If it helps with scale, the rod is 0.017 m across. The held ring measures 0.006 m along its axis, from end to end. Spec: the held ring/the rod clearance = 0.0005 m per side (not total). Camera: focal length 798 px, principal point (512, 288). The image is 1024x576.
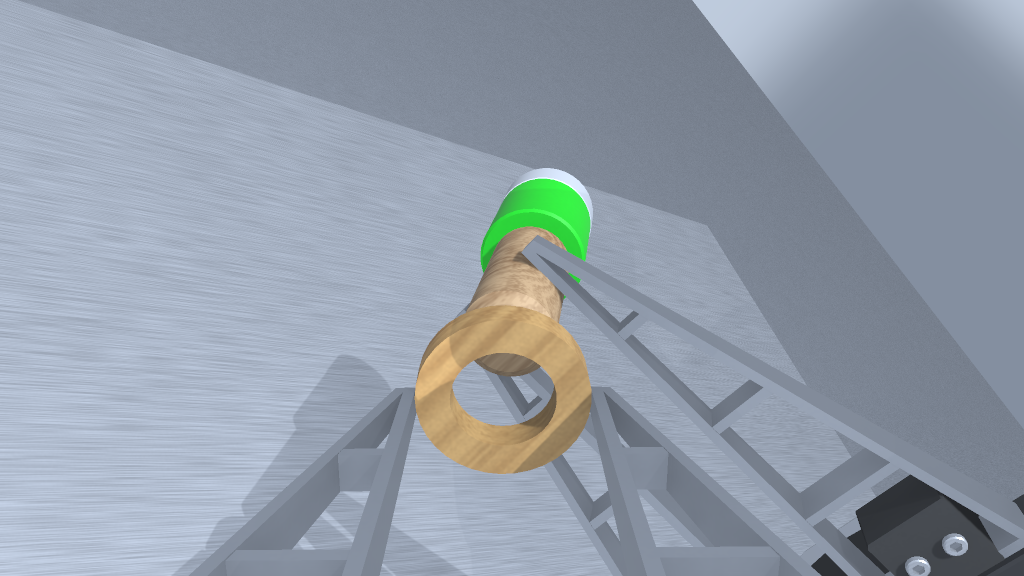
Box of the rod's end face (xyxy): [470, 306, 542, 371]
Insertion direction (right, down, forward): [0.14, -0.38, 0.91]
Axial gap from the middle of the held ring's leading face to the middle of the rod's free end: 4 mm
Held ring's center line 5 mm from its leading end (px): (503, 396)

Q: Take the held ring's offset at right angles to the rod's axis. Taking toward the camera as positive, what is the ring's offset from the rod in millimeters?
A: -6 mm

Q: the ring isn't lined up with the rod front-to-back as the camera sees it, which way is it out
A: back, away from the camera
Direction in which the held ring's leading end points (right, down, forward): [-0.01, -0.39, 0.92]
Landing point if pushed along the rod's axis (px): (506, 370)

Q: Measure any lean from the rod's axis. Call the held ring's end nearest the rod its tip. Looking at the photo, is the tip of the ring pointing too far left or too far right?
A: It's pointing too far left.
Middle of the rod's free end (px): (506, 339)
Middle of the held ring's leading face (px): (503, 382)
